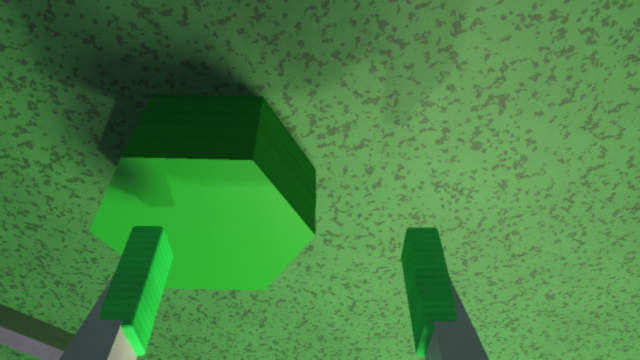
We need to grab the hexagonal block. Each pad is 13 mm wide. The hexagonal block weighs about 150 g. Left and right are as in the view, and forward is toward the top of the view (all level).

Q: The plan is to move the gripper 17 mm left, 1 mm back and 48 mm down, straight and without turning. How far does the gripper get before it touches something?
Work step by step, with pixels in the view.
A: Path of the gripper's tip: (286, 242) to (250, 149)
Height above the table: 55 mm to 7 mm
After 19 mm, a finger hits the hexagonal block at (131, 188).
Answer: About 19 mm
